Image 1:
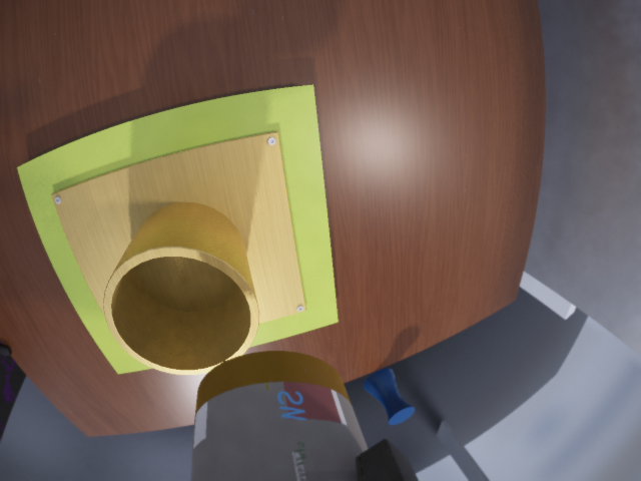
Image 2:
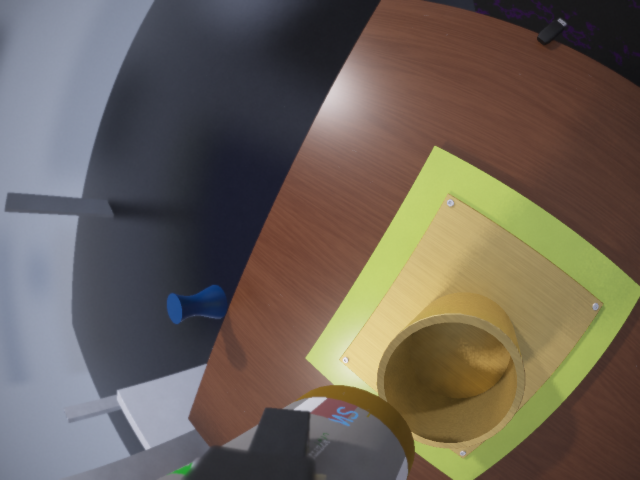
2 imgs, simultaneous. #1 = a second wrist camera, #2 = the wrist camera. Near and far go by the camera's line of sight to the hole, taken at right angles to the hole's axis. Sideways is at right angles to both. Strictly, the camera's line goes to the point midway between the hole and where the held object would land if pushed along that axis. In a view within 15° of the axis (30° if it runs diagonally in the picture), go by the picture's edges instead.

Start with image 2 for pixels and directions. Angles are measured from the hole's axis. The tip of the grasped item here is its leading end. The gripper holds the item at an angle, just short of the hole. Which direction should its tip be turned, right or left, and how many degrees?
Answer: Right, 3 degrees

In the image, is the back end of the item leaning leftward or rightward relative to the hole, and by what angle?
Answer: Rightward, 3°

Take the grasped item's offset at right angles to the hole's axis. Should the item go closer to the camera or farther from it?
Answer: Closer

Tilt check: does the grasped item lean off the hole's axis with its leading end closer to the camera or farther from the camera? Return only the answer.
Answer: Farther
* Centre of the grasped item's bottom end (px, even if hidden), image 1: [271, 397]
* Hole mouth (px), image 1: [180, 321]
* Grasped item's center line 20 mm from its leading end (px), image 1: [276, 436]
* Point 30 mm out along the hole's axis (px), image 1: [176, 366]
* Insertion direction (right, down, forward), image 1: [-0.31, -0.40, 0.86]
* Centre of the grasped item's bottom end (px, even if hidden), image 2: [348, 443]
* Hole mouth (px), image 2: [448, 388]
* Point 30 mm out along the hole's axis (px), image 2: [437, 417]
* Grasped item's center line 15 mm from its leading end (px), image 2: [334, 459]
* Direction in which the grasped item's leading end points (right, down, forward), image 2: [0.45, 0.08, 0.89]
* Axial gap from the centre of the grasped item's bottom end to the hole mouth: 41 mm
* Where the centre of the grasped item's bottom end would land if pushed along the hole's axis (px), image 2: [380, 404]
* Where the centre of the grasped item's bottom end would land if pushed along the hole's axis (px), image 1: [256, 336]

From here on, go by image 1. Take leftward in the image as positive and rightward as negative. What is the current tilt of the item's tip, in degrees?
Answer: -6°

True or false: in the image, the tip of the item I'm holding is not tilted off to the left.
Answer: True

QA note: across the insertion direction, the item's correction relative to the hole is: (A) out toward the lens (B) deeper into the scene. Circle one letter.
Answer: A
